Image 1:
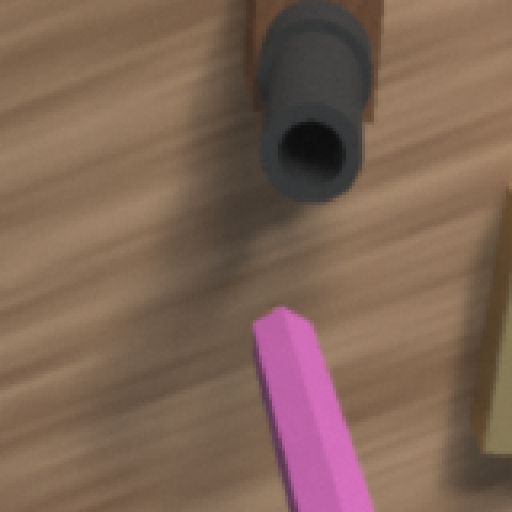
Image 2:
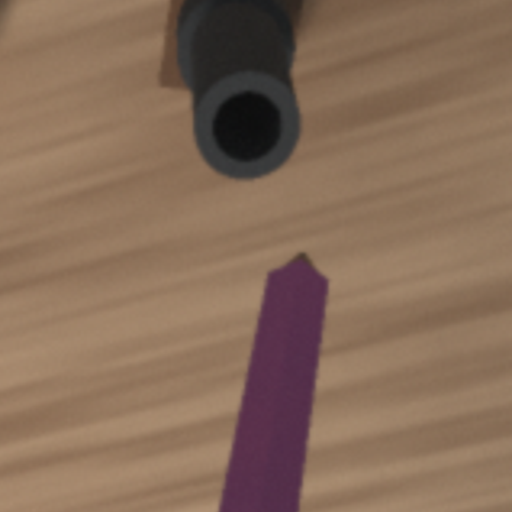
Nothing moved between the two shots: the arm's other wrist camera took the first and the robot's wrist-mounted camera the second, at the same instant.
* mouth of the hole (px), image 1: [311, 154]
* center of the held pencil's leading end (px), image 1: [273, 308]
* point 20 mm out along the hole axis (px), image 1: [309, 200]
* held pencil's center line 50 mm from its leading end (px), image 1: [326, 497]
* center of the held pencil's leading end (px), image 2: [302, 255]
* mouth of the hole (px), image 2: [247, 126]
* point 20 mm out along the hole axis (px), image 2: [254, 173]
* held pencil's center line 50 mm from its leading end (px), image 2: [264, 482]
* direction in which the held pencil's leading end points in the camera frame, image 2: [0.18, -0.59, 0.79]
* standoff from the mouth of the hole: 5.30 cm
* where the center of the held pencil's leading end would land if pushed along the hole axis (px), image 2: [275, 116]
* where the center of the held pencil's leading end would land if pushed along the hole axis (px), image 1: [286, 164]

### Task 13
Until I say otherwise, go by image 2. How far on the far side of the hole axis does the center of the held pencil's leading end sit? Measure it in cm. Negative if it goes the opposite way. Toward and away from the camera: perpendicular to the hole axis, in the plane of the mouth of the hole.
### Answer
-0.06

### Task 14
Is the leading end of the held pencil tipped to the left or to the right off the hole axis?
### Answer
right

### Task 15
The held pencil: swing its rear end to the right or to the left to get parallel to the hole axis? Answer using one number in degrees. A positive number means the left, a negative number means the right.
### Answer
-8

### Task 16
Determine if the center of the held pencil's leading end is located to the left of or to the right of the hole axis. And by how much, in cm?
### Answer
right, 0.41 cm

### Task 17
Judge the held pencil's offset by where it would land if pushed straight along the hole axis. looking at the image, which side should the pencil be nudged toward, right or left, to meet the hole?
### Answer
left

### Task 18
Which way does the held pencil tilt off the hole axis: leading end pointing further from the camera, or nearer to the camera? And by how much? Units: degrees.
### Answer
nearer, 1 degree

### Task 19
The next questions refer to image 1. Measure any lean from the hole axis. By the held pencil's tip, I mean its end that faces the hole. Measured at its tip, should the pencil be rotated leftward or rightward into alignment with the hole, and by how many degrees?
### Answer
Rightward, 8°

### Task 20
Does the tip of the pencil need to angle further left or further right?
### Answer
Further right
